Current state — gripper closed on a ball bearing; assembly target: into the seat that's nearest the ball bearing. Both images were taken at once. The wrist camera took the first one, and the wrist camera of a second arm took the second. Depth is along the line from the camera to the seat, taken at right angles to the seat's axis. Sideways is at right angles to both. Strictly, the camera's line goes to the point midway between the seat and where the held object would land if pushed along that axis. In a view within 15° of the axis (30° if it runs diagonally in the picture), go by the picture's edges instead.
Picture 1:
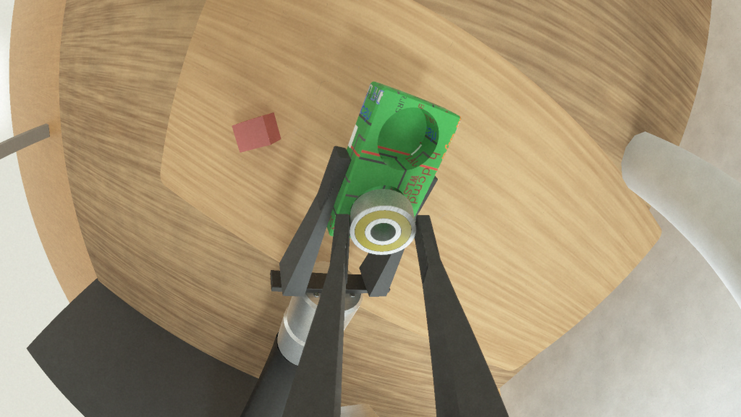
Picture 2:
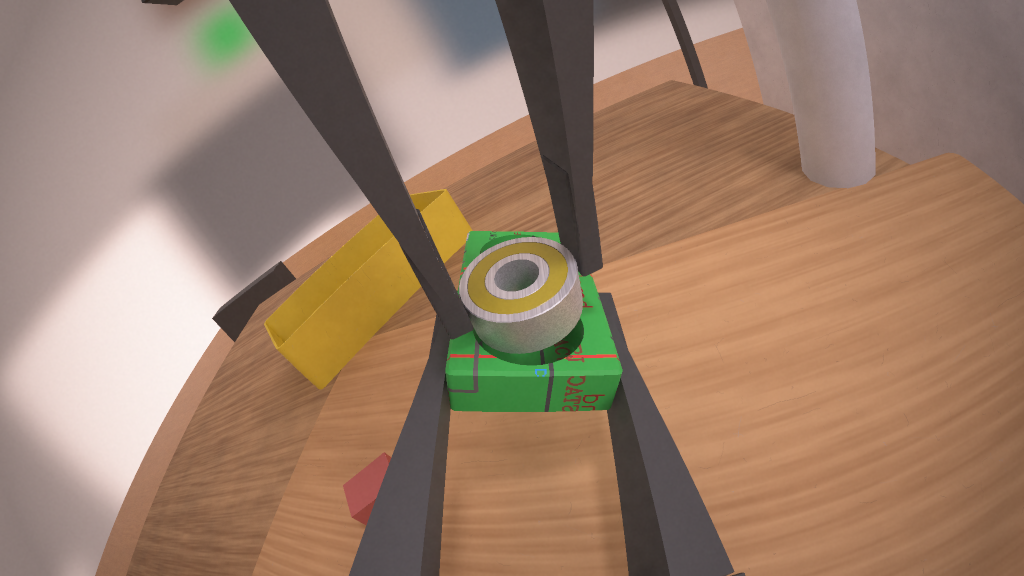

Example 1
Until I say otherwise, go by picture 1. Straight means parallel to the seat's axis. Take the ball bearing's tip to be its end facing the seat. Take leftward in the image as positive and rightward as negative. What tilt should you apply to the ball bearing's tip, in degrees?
17.3°
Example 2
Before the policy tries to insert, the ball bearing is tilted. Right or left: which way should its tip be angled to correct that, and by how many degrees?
Left, 17.3 degrees
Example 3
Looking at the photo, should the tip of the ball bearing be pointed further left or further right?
It should be pointed further left.
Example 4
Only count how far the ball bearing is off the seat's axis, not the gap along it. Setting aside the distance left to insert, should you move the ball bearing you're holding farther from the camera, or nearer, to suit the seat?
Farther
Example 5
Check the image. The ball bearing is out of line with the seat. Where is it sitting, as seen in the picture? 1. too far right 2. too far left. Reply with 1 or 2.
1
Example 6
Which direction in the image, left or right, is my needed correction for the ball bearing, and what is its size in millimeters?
Left, 1 mm
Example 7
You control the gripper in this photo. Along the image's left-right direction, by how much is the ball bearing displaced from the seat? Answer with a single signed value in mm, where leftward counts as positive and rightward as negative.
-1 mm
